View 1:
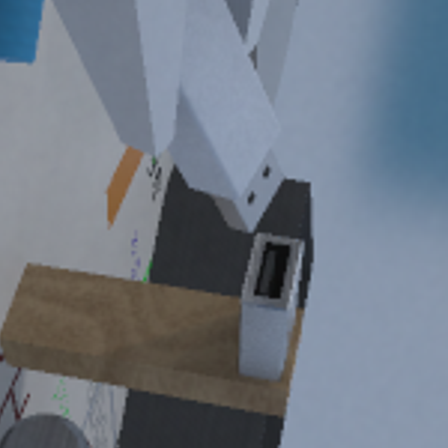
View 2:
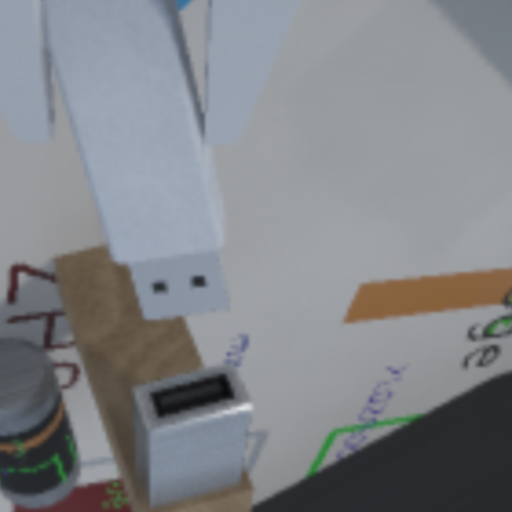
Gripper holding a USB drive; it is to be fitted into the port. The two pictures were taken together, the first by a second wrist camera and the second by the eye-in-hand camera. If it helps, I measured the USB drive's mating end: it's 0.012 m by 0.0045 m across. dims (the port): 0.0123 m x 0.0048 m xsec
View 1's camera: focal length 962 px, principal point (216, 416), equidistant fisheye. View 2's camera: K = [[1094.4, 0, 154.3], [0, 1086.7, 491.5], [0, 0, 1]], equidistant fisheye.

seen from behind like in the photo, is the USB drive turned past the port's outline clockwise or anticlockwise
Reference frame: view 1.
clockwise

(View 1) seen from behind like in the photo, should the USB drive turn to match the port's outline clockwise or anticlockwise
anticlockwise

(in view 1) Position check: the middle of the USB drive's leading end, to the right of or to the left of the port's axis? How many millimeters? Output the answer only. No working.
Left, 3.4 mm

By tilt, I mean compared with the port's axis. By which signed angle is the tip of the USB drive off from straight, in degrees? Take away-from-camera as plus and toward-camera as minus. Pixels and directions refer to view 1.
+5.7°

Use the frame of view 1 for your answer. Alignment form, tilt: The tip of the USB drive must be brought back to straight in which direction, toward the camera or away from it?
The tip must be brought back 5.7° toward the camera.

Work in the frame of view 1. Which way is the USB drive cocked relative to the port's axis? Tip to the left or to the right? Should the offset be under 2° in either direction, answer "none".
Right
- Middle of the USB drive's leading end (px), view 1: (257, 202)
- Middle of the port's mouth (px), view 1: (272, 270)
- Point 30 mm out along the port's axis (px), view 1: (281, 155)
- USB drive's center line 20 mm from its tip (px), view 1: (219, 126)
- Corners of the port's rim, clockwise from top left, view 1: (265, 241), (291, 246), (280, 299), (253, 295)
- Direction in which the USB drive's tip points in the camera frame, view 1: [0.31, 0.38, 0.87]
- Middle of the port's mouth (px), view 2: (192, 395)
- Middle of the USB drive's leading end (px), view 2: (187, 306)
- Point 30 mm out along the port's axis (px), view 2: (198, 269)
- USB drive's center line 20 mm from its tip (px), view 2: (156, 187)
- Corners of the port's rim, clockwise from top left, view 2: (148, 392), (225, 373), (236, 398), (158, 418)
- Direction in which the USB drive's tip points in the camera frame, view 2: [0.21, 0.65, 0.73]
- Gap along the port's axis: 18.0 mm
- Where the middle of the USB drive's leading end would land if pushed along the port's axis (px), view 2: (184, 377)
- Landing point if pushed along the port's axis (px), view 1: (253, 267)
